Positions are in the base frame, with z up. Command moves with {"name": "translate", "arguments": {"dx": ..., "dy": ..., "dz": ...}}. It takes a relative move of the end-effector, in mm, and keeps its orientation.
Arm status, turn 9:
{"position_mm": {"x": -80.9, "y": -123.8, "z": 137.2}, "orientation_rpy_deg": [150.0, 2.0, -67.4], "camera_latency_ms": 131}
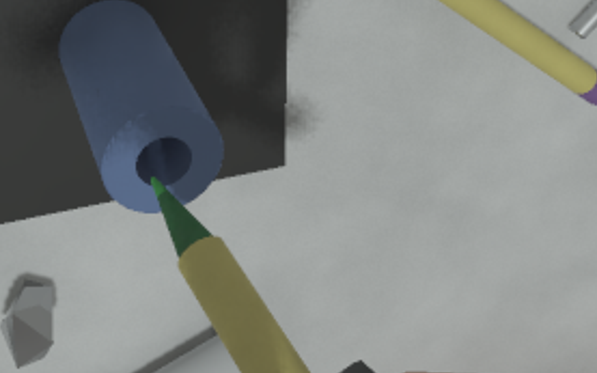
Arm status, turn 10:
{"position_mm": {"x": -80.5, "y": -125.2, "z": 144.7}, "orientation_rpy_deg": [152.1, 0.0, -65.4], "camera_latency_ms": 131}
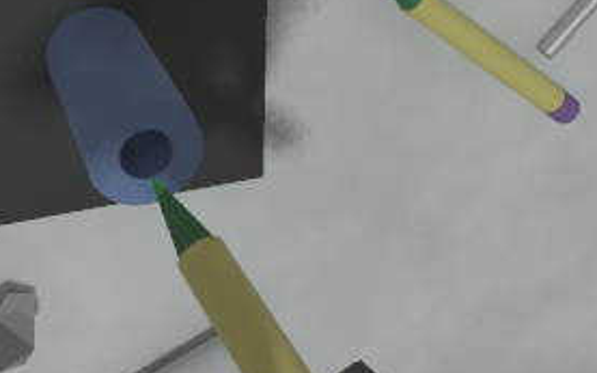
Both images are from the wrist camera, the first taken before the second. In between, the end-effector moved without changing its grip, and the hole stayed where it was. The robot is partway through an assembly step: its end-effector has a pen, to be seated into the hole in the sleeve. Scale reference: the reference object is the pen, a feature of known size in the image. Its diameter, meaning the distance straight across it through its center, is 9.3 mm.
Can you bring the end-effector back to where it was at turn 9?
{"name": "translate", "arguments": {"dx": -0.4, "dy": 1.4, "dz": -7.5}}
